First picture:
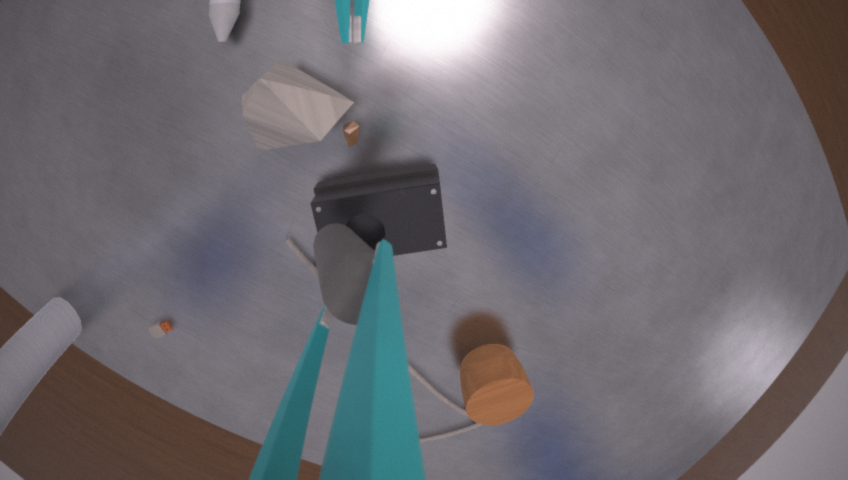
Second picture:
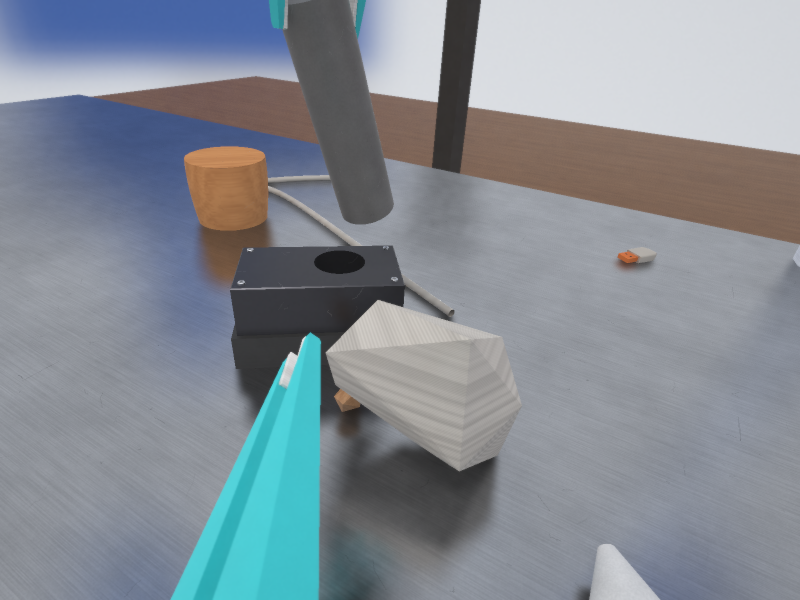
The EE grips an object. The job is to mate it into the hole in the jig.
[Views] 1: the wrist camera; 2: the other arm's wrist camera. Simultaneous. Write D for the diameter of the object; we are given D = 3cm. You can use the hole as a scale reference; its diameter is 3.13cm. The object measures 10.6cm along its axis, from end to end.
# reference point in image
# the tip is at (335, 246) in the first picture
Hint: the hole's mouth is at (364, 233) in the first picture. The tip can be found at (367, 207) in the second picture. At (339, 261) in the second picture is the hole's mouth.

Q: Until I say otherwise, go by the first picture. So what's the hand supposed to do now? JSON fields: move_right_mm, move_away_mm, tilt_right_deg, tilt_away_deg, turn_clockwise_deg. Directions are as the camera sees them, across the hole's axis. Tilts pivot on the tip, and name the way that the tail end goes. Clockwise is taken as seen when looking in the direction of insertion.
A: {"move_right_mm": 18.0, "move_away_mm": 2.1, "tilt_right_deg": -9, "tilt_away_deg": 17, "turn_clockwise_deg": 0}
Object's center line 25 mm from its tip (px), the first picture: (339, 252)
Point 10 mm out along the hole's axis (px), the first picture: (363, 238)
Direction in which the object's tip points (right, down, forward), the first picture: [-0.31, -0.14, 0.94]
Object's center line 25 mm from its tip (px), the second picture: (357, 168)
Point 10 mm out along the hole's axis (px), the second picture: (339, 246)
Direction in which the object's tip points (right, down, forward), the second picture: [0.19, 0.68, 0.71]
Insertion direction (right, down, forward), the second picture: [-0.04, 0.85, 0.53]
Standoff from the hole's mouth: 38.1 mm
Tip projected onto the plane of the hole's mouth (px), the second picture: (366, 268)
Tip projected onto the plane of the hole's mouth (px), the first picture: (342, 225)

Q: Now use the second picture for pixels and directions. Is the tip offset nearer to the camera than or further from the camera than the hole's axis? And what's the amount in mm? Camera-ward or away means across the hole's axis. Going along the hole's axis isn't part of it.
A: 8.1 mm nearer

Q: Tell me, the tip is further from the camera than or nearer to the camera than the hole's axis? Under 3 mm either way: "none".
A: Nearer
